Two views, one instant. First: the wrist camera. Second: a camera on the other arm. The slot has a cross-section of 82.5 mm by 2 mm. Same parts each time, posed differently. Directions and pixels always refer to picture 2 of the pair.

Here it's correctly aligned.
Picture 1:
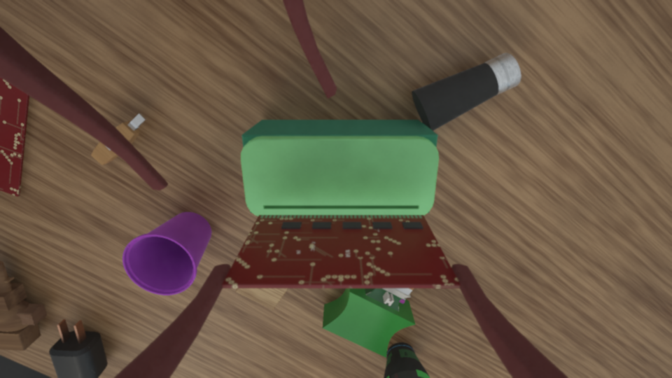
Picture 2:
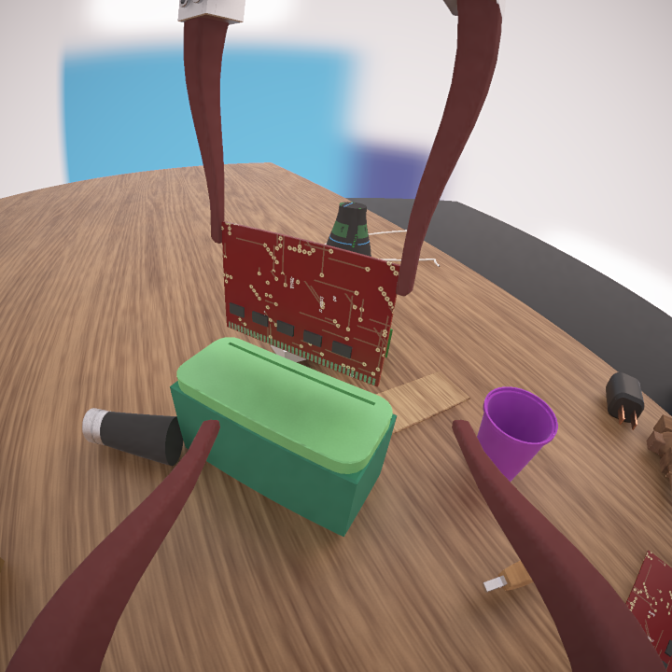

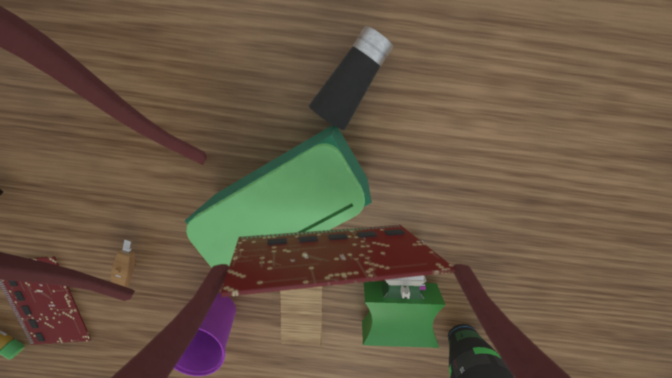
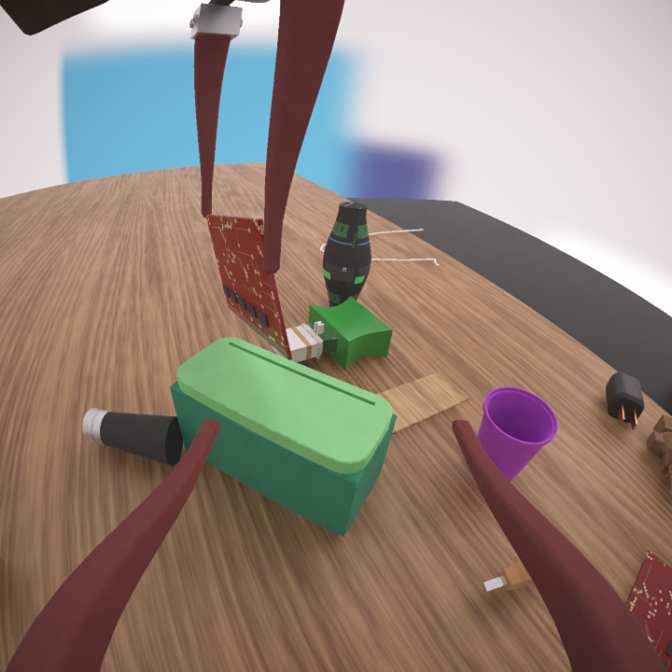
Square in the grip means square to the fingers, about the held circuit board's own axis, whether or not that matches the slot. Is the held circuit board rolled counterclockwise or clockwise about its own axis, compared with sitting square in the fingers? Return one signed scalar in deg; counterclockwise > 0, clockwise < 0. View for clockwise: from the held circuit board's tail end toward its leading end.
1

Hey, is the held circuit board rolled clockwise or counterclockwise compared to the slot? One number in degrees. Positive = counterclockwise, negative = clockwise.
-30

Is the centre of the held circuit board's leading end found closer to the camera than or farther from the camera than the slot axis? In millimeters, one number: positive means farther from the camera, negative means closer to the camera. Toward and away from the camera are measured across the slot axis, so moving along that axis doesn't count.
14.0

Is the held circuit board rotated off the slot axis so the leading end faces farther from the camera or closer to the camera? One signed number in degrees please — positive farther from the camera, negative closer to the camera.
-9

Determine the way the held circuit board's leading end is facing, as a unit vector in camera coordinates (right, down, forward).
[0.14, 0.89, 0.44]

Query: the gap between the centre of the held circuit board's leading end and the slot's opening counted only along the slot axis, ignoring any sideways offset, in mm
15.0

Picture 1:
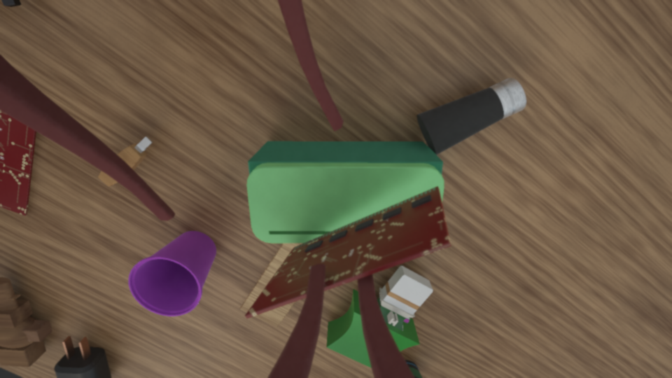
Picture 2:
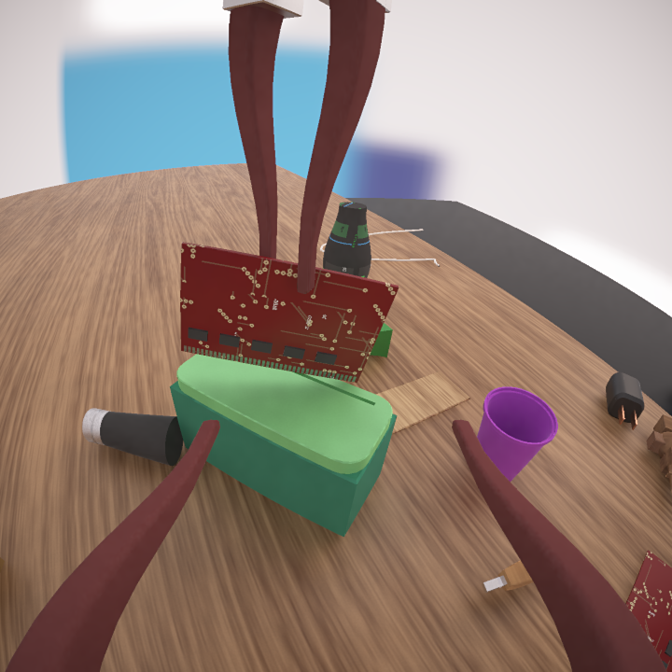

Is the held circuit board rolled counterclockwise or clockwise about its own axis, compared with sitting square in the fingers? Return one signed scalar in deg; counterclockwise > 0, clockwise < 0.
29

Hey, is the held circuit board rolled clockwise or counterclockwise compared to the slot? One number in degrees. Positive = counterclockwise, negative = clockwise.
30

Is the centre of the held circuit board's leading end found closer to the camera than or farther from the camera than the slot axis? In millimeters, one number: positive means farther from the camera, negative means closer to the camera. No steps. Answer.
-5.3

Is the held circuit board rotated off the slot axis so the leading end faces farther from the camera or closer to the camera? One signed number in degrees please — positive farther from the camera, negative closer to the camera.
8

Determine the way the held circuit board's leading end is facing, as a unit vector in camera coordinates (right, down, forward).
[-0.26, 0.73, 0.63]

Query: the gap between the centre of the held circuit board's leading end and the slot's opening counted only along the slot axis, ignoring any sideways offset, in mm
6.9
